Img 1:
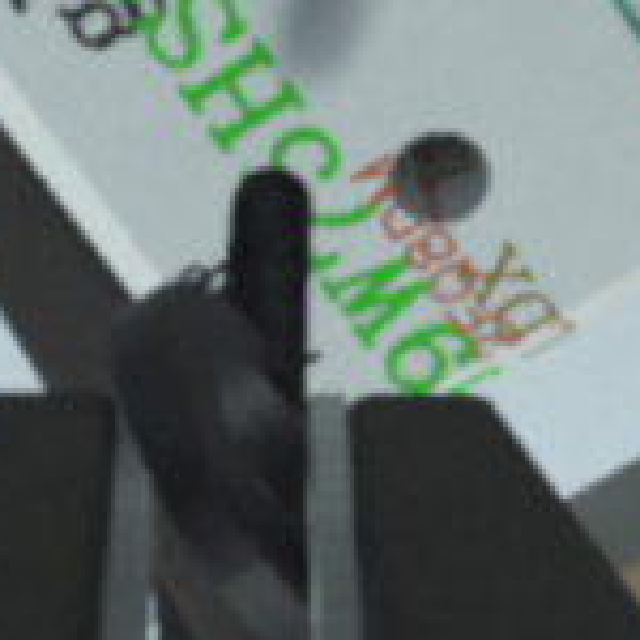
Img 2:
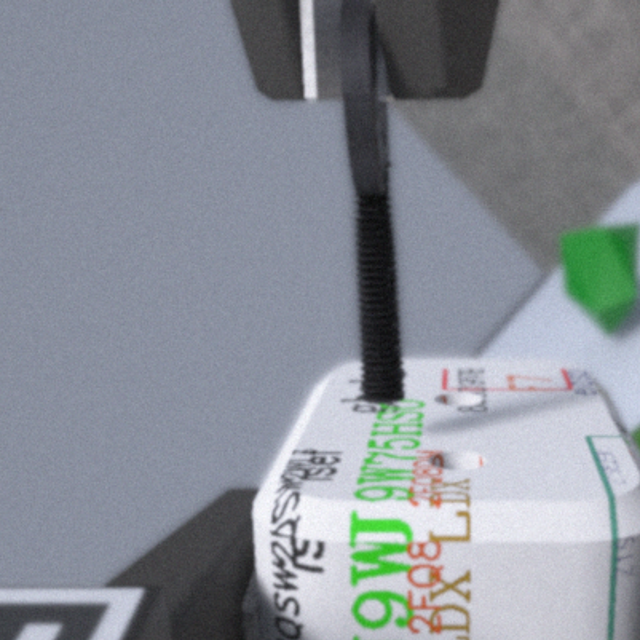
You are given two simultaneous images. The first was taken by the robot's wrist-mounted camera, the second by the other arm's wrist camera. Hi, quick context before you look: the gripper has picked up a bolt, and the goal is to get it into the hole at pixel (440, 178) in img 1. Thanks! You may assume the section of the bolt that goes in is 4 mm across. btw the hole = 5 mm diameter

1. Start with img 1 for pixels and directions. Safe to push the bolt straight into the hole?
No. Tilt the bolt's rear end 2° to the right, pivoting on its tip. Shift the bolt 8.1 mm to the right and 1.4 mm away from the viewer. Then guide it straight in.
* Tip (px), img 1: (272, 202)
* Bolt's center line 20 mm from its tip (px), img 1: (257, 400)
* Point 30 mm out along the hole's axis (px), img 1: (491, 487)
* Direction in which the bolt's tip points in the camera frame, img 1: [0.05, -0.43, 0.90]
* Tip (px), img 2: (383, 399)
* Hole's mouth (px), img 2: (457, 460)
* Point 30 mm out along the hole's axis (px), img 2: (456, 87)
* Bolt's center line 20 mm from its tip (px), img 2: (371, 166)
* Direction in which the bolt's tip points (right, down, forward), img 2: [0.03, 0.96, 0.27]
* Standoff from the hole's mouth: 4.0 mm
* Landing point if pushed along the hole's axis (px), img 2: (384, 442)
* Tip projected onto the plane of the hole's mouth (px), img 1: (271, 169)
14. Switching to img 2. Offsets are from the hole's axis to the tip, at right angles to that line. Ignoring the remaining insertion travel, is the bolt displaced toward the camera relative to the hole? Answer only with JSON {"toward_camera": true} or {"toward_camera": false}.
{"toward_camera": false}
